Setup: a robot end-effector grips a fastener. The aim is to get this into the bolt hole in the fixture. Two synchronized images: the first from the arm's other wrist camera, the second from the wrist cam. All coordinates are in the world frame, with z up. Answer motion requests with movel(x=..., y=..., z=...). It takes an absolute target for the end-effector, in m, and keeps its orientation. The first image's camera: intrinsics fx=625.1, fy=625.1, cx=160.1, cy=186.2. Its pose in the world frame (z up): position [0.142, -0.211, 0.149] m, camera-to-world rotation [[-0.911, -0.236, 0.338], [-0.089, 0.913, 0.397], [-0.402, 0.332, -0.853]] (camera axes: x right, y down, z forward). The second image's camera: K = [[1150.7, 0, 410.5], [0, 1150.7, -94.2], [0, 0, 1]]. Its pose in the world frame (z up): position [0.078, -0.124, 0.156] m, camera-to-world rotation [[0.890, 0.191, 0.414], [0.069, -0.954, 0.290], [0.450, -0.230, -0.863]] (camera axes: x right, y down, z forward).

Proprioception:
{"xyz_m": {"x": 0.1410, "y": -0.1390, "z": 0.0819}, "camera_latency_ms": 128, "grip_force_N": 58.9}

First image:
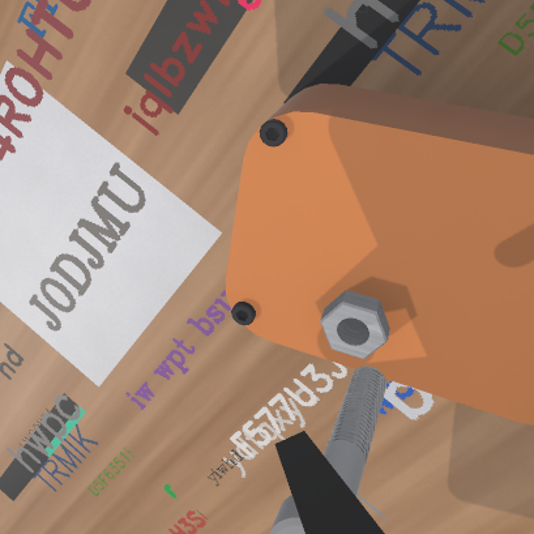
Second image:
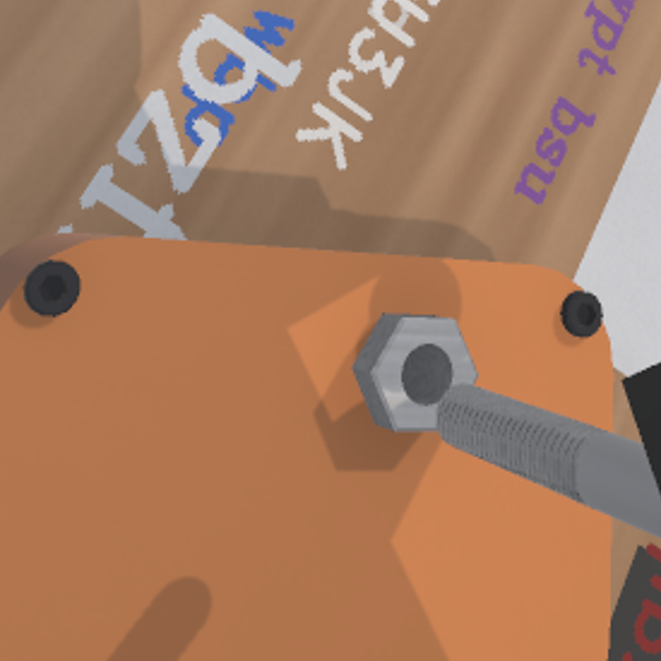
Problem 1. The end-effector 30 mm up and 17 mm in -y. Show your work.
Now at {"x": 0.1410, "y": -0.1390, "z": 0.0819}
Move by {"x": 0.0000, "y": -0.0170, "z": 0.0300}
x: 0.1410 + 0.0000 = 0.1410
y: -0.1390 - 0.0170 = -0.1560
z: 0.0819 + 0.0300 = 0.1119
Answer: movel(x=0.1410, y=-0.1560, z=0.1119)
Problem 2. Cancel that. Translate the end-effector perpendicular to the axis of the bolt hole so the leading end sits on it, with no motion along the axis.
movel(x=0.1458, y=-0.1371, z=0.0819)
